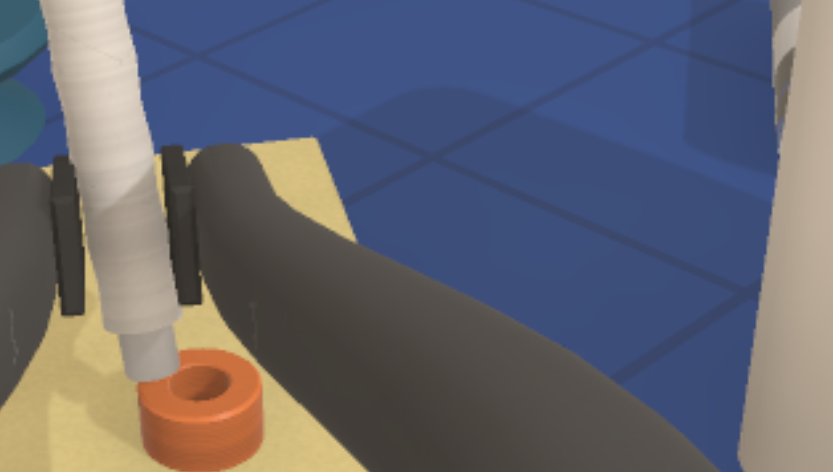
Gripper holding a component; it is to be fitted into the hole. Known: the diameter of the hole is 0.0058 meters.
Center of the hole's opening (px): [199, 381]
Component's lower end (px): [153, 371]
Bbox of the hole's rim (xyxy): [168, 363, 229, 399]
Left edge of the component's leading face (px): [125, 376]
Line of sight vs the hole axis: 54°
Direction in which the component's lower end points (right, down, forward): [0.19, 0.94, 0.28]
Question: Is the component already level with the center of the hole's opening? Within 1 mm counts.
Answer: Yes
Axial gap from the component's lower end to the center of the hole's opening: 0.8 mm
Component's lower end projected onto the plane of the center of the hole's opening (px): [153, 378]
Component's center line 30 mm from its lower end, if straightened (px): [129, 87]
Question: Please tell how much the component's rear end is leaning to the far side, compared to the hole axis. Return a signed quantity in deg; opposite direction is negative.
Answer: 15
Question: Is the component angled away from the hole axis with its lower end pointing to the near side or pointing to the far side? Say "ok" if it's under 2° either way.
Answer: Near side
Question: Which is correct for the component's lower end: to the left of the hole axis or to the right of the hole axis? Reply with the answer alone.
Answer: Left
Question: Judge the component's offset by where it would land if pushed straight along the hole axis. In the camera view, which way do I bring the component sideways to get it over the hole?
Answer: To the right
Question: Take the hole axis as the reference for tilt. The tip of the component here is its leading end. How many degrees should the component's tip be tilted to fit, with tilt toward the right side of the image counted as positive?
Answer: -6°
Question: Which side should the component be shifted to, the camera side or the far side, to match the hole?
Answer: The camera side, 1.0 mm.
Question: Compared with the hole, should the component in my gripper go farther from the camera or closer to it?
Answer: It should go closer to the camera.
